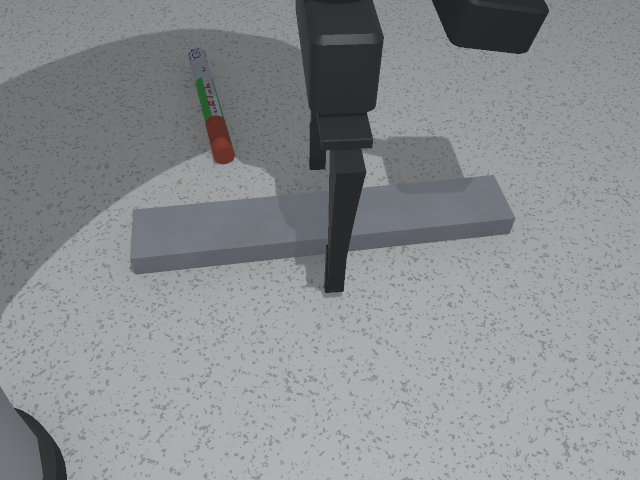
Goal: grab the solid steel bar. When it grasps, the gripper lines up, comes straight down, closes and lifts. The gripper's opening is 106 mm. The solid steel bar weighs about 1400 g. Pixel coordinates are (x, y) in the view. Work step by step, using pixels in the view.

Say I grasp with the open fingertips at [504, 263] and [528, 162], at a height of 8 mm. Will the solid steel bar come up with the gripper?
Way in: clear.
The fingers overlap it by 8 mm from their tips.
They only catch its edge, so the first finger pushes it aside.
Answer: No
